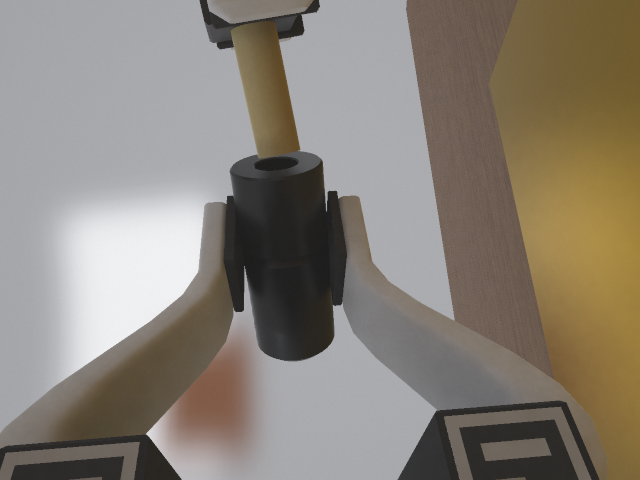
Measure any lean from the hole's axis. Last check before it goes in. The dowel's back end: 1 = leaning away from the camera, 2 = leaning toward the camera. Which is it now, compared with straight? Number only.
1
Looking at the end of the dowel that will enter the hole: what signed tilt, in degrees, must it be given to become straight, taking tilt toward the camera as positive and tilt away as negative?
-13°
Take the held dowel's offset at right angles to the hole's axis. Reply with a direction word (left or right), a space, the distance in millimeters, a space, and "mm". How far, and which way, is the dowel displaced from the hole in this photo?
right 1 mm
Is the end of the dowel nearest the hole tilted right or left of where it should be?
right
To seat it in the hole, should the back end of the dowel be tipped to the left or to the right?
right
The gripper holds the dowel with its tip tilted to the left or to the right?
The tip is tilted to the right.
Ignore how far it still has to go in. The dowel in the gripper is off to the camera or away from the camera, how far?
To the camera, 2 mm.
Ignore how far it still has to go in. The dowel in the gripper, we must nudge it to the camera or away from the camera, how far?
Away from the camera, 2 mm.
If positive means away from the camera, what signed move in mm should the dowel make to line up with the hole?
+2 mm
